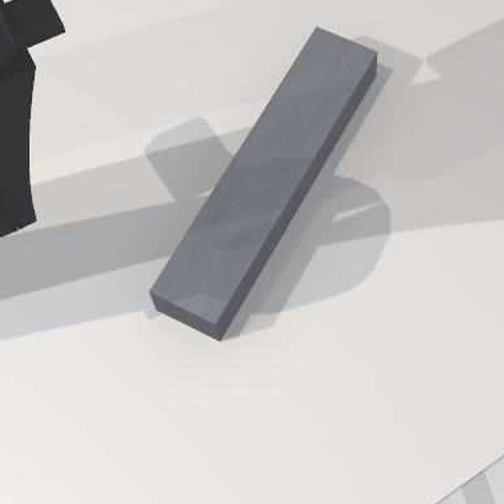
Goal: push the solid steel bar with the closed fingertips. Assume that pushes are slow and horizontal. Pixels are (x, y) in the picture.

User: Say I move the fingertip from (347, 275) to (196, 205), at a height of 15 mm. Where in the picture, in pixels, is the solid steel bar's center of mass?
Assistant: (270, 176)

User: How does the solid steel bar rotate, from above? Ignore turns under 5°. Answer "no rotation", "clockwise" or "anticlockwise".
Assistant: clockwise
